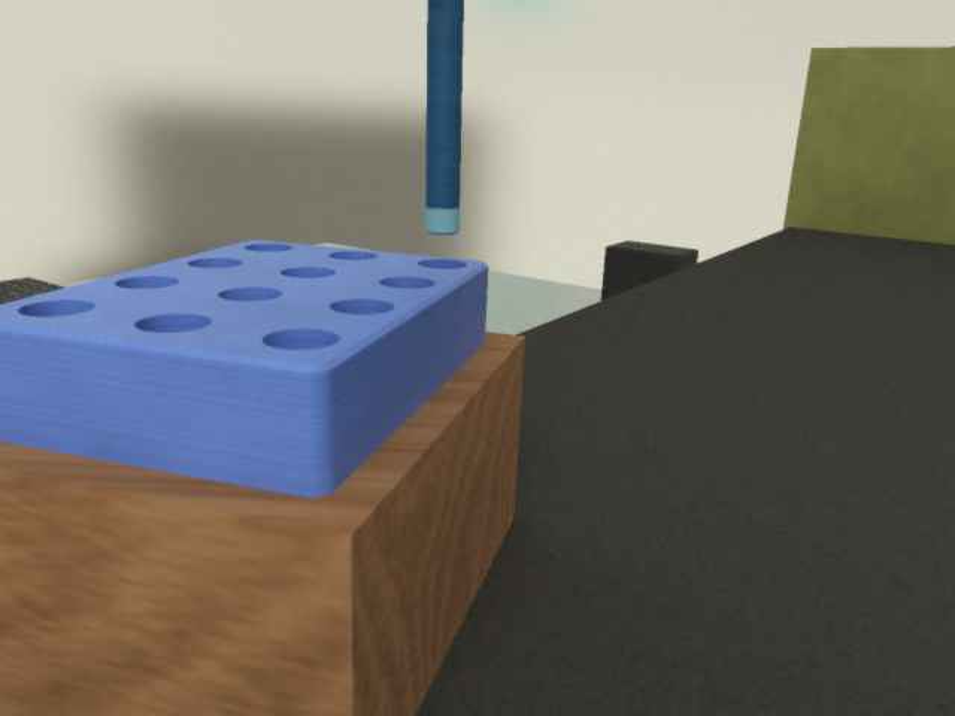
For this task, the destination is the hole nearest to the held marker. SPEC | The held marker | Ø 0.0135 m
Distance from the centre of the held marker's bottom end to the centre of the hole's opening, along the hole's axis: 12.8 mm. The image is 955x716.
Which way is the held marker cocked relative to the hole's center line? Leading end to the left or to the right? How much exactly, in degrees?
Right, 1°

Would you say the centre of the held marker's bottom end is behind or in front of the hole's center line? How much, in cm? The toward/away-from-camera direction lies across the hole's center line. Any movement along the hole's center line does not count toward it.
Hard to tell from this view: somewhere between 0.7 cm in front and 0.7 cm behind. A closer look or another angle would help.
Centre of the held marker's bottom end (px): (442, 232)
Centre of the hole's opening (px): (442, 264)
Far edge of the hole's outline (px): (442, 259)
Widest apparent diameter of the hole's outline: 50 px
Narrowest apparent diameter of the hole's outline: 9 px
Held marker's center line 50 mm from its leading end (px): (444, 101)
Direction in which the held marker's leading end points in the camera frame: [-0.03, 0.96, 0.29]
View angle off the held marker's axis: 82°
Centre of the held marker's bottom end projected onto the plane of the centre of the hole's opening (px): (441, 264)
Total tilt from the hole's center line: 1°
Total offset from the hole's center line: 0.1 cm
